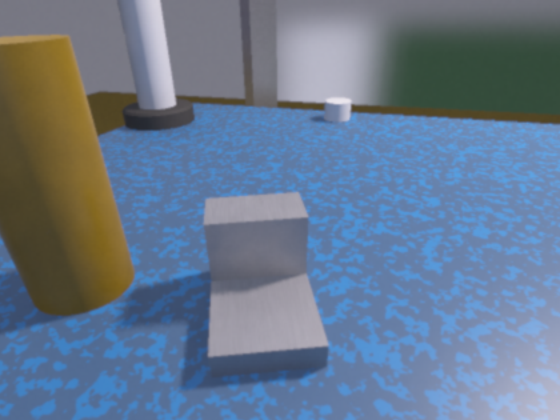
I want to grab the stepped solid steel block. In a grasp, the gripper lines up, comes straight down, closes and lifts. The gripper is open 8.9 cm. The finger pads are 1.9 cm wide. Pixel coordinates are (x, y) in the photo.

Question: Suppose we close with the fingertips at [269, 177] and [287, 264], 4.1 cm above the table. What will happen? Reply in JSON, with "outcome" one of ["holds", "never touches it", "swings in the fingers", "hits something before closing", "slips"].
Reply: {"outcome": "holds"}
